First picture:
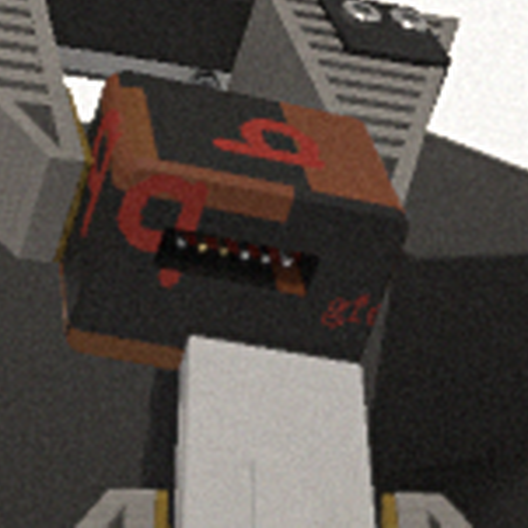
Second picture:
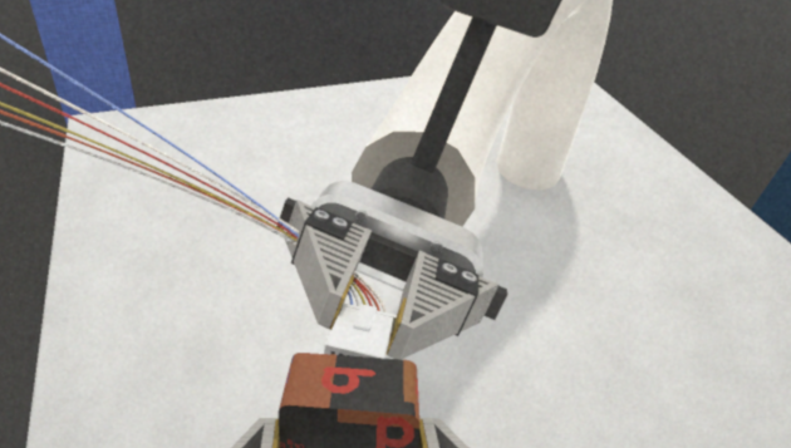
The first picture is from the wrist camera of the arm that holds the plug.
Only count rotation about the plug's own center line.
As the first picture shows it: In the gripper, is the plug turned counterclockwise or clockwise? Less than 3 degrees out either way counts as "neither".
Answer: clockwise
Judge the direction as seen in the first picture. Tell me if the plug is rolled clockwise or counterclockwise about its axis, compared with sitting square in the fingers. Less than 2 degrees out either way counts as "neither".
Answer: clockwise
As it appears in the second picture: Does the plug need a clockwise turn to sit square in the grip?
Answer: yes
